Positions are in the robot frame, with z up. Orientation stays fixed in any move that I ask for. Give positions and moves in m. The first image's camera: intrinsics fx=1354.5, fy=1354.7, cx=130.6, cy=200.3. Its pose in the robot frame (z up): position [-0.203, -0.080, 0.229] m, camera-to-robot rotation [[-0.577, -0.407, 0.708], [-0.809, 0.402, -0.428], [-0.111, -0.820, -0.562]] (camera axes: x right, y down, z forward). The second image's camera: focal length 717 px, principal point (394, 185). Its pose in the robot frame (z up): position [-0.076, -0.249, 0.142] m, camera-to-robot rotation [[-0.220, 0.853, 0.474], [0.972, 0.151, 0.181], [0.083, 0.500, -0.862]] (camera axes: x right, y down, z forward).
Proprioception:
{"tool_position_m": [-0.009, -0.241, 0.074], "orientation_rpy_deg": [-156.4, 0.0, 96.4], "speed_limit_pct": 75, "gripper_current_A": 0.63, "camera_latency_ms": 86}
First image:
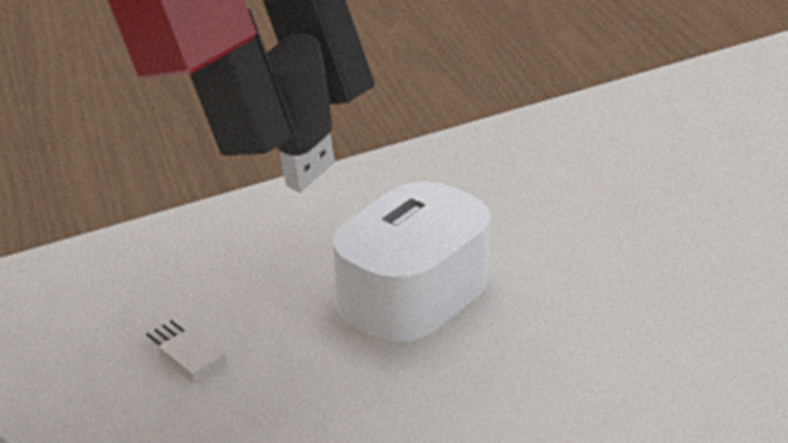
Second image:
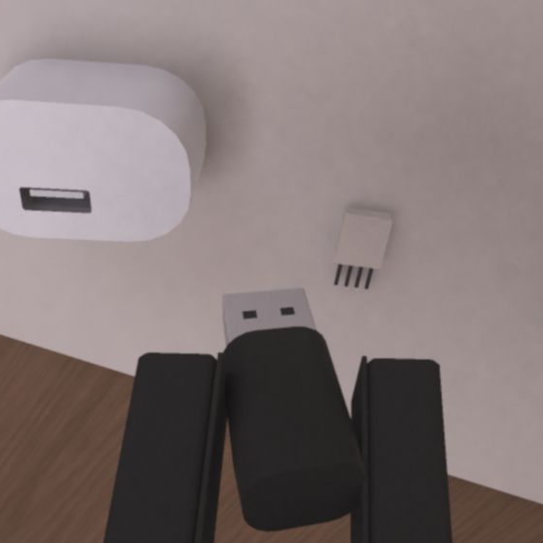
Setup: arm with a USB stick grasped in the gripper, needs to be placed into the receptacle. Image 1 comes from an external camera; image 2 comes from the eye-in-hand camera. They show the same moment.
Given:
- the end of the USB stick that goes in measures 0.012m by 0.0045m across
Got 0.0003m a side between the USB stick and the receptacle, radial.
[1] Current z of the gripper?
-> 0.074
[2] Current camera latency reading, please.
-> 86 ms
